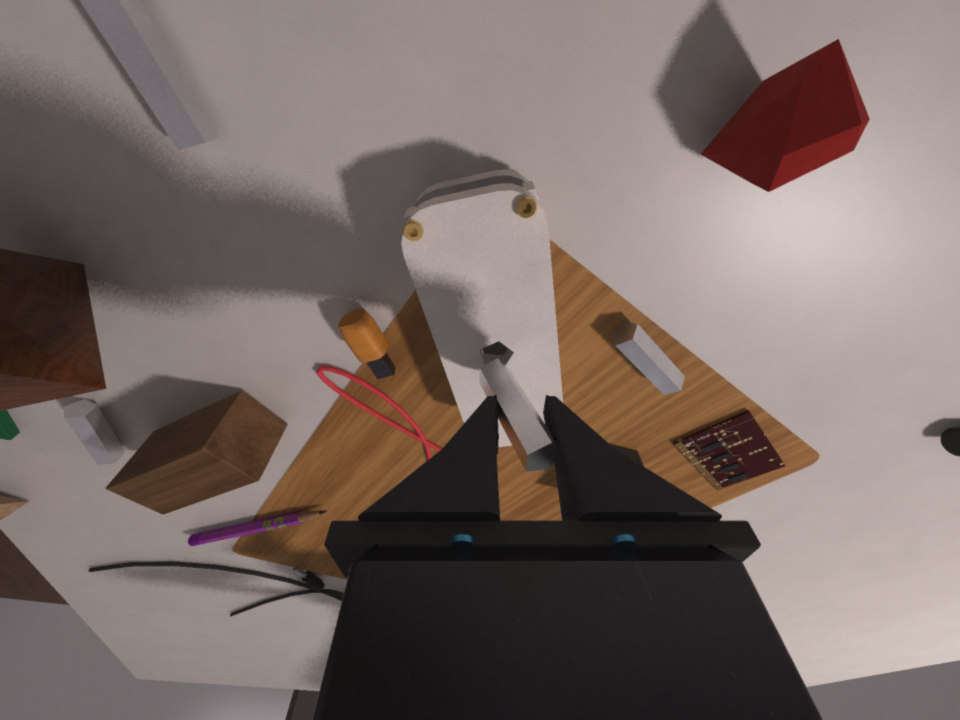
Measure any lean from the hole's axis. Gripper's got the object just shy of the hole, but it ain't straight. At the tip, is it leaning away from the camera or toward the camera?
Away

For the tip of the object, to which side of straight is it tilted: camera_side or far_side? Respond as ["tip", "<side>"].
["tip", "far_side"]

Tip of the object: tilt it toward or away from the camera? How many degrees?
Toward, 2°

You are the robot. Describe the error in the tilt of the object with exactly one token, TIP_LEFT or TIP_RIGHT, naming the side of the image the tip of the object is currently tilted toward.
TIP_LEFT

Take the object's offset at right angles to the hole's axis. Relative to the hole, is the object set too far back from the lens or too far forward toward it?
Too far back from the lens, 4 mm.

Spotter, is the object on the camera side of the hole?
No

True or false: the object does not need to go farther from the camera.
True

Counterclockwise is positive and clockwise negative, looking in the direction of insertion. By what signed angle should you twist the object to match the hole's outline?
+12°

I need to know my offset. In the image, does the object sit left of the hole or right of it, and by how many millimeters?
Left of it, 2 mm

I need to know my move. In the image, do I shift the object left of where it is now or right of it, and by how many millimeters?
Right of it, 2 mm
